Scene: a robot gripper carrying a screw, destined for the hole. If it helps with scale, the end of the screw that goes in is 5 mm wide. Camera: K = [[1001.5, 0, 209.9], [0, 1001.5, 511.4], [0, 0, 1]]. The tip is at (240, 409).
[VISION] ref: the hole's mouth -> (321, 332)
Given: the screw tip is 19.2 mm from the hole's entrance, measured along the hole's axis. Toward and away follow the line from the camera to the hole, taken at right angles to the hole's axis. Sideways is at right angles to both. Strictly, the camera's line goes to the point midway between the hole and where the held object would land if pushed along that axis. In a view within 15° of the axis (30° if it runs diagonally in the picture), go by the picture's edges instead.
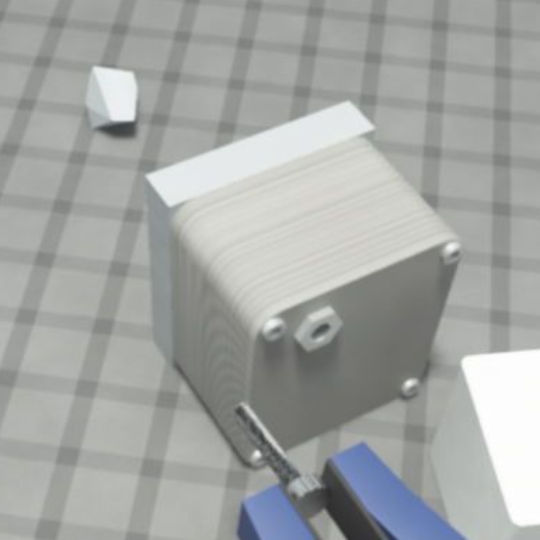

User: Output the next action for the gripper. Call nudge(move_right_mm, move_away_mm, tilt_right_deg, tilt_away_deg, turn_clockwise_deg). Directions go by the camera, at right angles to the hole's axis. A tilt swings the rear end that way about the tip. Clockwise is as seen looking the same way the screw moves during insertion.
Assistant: nudge(28.3, 27.1, -1, 5, 0)
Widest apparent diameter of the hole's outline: 23 px
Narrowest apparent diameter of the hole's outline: 11 px
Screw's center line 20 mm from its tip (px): (281, 465)
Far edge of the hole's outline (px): (324, 337)
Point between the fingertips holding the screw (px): (299, 488)
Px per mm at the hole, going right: 3.7
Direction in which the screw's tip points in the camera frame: [-0.47, -0.72, 0.52]
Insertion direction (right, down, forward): [-0.49, -0.76, 0.43]
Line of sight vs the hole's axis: 60°
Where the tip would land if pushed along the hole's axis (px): (202, 355)
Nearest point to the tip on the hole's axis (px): (360, 381)
